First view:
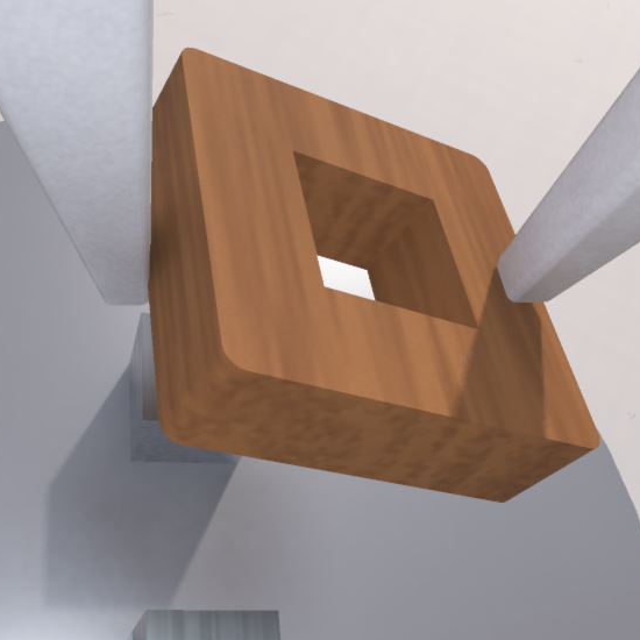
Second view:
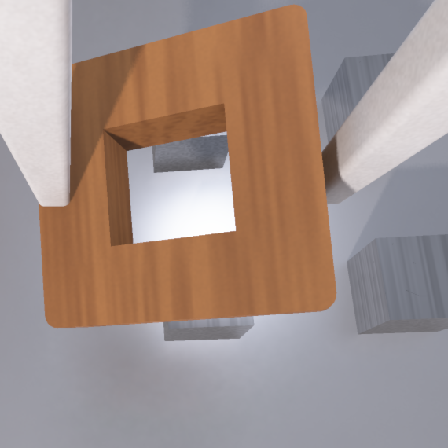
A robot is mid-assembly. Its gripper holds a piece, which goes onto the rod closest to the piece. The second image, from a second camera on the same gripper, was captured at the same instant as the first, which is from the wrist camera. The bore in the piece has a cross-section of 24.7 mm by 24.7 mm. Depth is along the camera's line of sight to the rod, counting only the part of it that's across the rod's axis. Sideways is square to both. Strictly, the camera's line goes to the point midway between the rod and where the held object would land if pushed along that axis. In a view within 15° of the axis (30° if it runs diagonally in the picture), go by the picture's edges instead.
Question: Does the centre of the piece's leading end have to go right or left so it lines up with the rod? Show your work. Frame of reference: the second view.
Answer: Lower end at (183, 194), rod at (207, 286)
Gap along the axis ≈ 41.4 mm
Pushed straight on, it lands at (171, 251)
Its miss has a component of 44.7 px left
Scale that way ≈ 3.5 px/mm
Offset = 44.7 / 3.5 = 12.8 mm
Final answer: Right
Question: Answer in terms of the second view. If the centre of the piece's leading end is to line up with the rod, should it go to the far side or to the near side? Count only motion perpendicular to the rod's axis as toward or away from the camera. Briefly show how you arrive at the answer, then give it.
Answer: The second view: lower end at (183, 194), rod at (207, 286)
The first view: lower end at (316, 311), rod at (201, 367)
Let g be the gap along the axis, d the offset away from the second view's camera, and s the offset to the right in the second view
s ≈ -12.8 mm
In the second view it looks 16.4 mm out along the axis: 0.28 g + 0.95 d + 0.13 s = 16.4
In the first view it looks 14.1 mm out along the axis: 0.48 g - 0.88 d - 0.02 s = 14.1
Solving: g = 41.4 mm, d = 6.8 mm
Final answer: Near side
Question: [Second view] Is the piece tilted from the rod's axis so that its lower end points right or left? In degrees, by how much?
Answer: 13° right
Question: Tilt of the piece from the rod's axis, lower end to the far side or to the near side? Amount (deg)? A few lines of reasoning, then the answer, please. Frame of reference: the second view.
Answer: Lower end at (183, 194)
10 mm back along its center line: (172, 184)
If it were straight, that would be at (187, 174)
The difference has a component of 11.9 px to the near side
At about 4.48 px/mm, that's 11.9 / 4.48 = 2.7 mm
Its rear end leans asin(2.7 / 10) = 16° that way, so its lower end points to the far side
Final answer: 16° to the far side
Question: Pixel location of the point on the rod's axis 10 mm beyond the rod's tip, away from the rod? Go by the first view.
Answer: (210, 343)
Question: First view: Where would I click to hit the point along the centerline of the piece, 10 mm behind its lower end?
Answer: (356, 268)
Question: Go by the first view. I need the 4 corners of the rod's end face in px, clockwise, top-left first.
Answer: (141, 312), (255, 317), (263, 423), (142, 420)
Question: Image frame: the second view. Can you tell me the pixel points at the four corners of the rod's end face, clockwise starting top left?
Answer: (163, 249), (245, 245), (254, 325), (168, 328)
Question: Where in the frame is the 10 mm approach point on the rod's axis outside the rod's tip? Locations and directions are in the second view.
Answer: (212, 276)
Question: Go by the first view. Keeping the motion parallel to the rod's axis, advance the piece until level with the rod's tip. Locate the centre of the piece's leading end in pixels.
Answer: (251, 419)
